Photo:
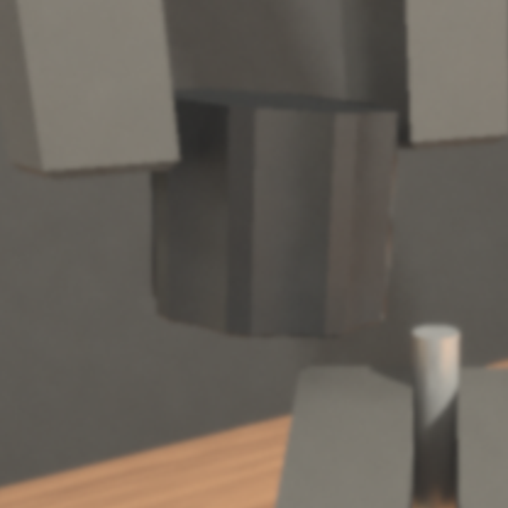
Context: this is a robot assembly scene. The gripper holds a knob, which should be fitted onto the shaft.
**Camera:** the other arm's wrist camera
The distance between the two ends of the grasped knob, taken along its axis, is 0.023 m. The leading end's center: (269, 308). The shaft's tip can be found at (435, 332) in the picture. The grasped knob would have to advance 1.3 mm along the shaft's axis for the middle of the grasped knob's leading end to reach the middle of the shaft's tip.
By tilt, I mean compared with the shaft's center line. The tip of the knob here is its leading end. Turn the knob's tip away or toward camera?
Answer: away
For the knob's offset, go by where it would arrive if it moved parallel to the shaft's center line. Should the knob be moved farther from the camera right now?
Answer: No
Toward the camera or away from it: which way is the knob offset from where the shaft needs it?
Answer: Away
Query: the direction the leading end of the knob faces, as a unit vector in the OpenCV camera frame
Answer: [-0.08, 0.92, 0.38]
